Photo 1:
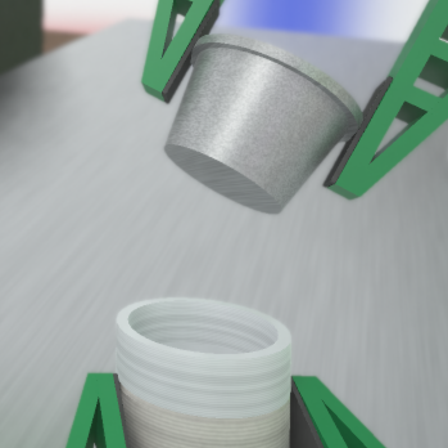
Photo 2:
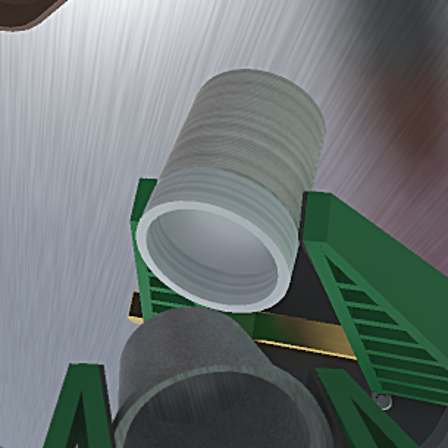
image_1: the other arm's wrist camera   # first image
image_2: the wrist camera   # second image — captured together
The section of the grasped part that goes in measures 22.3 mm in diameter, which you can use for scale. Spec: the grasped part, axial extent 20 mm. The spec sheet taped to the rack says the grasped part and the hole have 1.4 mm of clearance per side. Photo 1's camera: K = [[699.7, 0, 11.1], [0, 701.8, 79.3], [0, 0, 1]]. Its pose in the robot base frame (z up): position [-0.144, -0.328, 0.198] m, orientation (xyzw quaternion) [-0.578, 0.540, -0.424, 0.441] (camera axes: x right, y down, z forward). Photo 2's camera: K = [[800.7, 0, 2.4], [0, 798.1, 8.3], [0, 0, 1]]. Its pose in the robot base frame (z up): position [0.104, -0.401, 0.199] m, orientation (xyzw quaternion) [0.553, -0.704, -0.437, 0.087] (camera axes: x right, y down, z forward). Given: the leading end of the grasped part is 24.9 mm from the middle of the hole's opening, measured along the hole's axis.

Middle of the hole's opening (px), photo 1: [201, 324]
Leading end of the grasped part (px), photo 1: [220, 179]
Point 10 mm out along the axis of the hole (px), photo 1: [202, 267]
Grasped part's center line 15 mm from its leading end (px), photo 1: [260, 108]
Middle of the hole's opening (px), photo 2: [209, 258]
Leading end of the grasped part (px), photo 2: [187, 366]
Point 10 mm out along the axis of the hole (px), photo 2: [194, 300]
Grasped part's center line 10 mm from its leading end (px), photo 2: [202, 410]
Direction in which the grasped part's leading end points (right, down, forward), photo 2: [-0.01, -0.23, 0.97]
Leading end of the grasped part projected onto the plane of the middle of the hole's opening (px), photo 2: [225, 253]
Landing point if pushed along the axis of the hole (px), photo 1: [217, 320]
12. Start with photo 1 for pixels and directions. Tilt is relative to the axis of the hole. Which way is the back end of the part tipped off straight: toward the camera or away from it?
The back end is tipped away from the camera.
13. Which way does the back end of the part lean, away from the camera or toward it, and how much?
Away from the camera, 23 degrees.
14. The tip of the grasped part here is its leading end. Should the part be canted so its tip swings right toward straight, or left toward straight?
Right
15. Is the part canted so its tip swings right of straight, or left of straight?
Left
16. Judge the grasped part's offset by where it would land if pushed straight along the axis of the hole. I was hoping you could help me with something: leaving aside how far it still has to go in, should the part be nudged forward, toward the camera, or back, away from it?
forward
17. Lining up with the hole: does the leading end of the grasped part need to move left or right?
Left
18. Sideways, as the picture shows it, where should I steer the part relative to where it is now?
Further left
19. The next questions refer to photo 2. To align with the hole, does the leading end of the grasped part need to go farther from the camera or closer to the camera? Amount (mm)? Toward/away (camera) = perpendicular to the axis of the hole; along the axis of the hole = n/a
3.2 mm farther
